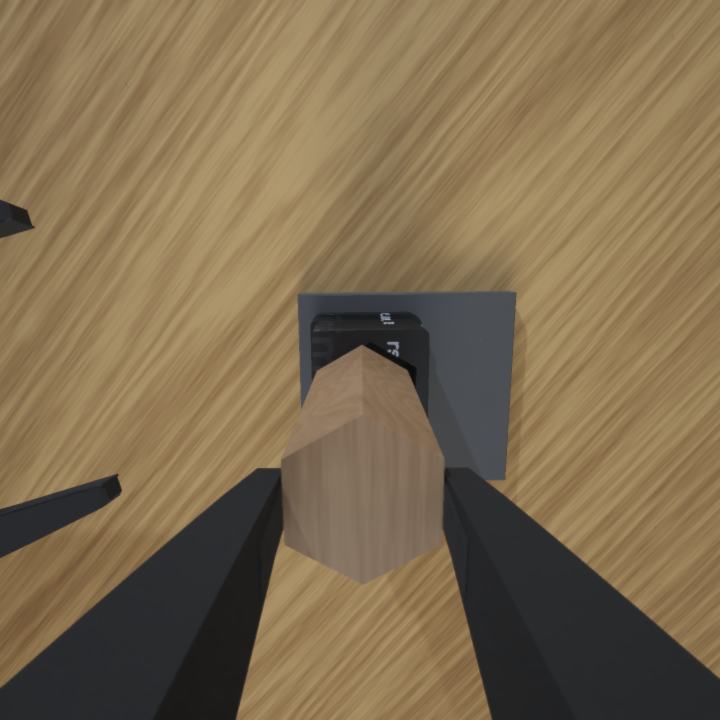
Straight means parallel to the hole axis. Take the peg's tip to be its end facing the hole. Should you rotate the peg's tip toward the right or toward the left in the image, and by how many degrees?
Toward the left, 2°
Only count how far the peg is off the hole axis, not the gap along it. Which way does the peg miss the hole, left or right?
left
